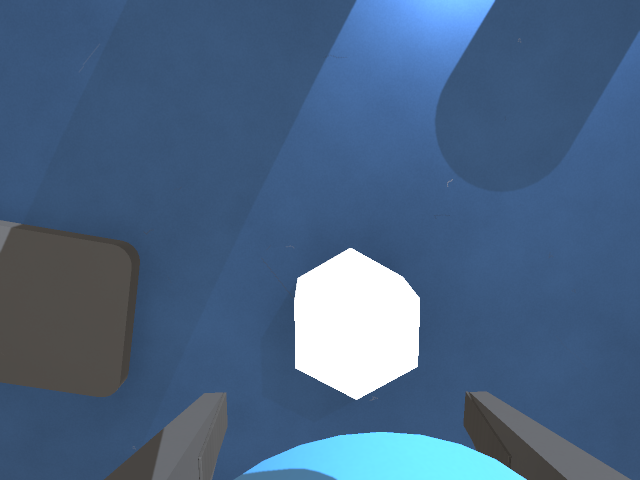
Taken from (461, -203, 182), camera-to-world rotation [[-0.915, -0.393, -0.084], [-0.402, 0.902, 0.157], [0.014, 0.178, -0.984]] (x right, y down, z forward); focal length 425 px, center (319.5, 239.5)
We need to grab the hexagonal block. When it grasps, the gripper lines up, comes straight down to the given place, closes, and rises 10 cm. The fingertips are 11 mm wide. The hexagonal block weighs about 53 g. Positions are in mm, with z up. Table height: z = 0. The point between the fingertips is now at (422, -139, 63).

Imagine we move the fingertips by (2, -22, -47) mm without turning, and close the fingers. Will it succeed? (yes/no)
yes

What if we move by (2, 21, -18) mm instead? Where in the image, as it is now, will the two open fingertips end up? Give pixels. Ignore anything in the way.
(210, 429) and (415, 428)

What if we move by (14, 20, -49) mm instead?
(201, 371) and (373, 370)
